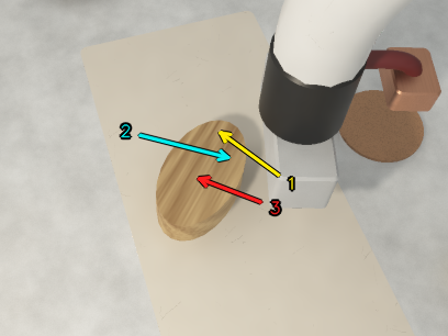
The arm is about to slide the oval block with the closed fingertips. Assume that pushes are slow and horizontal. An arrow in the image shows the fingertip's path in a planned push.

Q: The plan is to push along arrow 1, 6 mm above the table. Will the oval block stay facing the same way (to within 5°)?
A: No
